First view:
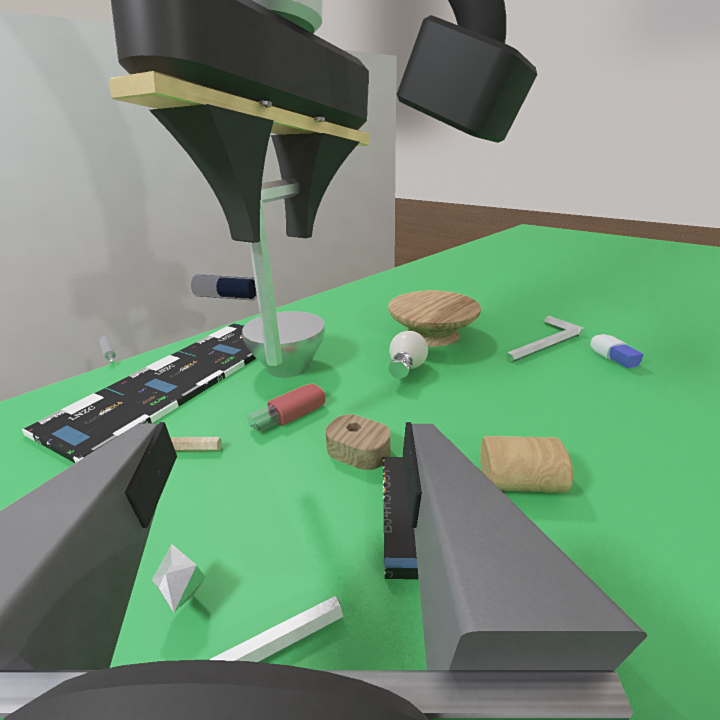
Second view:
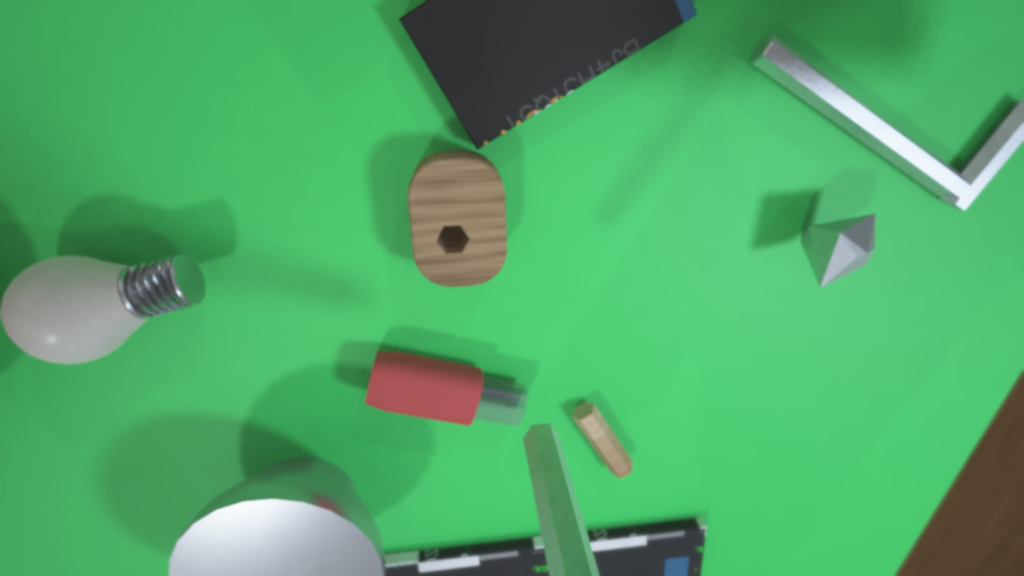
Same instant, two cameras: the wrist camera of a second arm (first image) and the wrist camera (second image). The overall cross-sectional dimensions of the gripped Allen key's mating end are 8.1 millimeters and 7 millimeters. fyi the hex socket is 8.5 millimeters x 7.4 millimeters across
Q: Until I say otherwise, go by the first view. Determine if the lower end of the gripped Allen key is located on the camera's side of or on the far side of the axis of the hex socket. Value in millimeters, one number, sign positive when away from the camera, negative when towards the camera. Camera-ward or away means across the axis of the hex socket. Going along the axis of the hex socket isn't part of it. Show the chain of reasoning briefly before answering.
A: The first view: tip at (274, 363), hex socket at (353, 426)
The second view: tip at (540, 435), hex socket at (452, 239)
Let g be the gap along the axis, d the offset away from the first view's camera, and s the offset to the right in the first view
s ≈ -38.0 mm
In the first view it looks 33.6 mm out along the axis: 0.8 g + 0.59 d + 0.06 s = 33.6
In the second view it looks 18.8 mm across the axis (right is positive): -0.75 d - 0.66 s = 18.8
Solving: g = 38.7 mm, d = 8.4 mm
Answer: 8.4
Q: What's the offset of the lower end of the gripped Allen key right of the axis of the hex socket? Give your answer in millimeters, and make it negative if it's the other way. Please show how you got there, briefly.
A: Tip at (274, 363), hex socket at (353, 426)
Gap along the axis ≈ 38.5 mm
Pushed straight in, it lands at (283, 424)
Its miss has a component of 70.2 px left
Scale that way ≈ 1.85 px/mm
Offset = 70.2 / 1.85 = 37.9 mm
Answer: -37.9
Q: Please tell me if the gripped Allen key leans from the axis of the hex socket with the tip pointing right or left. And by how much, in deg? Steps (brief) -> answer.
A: Tip at (274, 363)
50 mm back along its center line: (261, 265)
If it were straight, that would be at (261, 265)
The difference has a component of 0.0 px left
At about 2.24 px/mm, that's 0.0 / 2.24 = 0.0 mm
Its rear end leans asin(0.0 / 50) = 0° that way
Answer: 0 degrees
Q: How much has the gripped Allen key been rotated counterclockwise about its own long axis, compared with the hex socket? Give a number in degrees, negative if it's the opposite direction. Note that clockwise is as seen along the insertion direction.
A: 0
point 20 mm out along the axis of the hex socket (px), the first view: (352, 395)
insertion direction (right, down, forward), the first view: [0.04, 0.88, 0.47]
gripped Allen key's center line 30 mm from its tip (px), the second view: (566, 542)
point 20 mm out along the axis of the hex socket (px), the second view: (453, 266)
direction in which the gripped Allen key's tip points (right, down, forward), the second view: [-0.10, -0.38, 0.92]
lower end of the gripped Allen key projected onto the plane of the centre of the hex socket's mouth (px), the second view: (520, 352)
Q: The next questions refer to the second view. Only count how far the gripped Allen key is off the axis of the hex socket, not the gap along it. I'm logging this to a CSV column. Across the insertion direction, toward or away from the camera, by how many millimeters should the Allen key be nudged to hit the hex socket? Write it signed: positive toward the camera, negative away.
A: 36.5
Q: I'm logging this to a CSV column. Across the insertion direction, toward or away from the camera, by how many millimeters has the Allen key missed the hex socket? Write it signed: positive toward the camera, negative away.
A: -36.5
